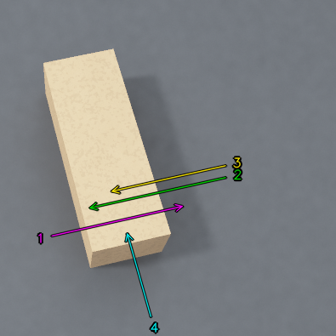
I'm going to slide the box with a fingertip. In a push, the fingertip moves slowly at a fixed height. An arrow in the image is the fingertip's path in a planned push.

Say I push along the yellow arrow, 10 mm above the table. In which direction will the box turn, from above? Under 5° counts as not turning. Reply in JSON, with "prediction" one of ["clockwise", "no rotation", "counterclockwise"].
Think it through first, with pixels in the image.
The push goes from (225, 165) to (112, 191).
In the image, it goes mostly left.
The center of mass is at (102, 156). Projected to the push's height, it's at (101, 160).
The push's line passes below the center of mass.
Pushing left, below the center of mass, turns it clockwise.
Answer: {"prediction": "clockwise"}
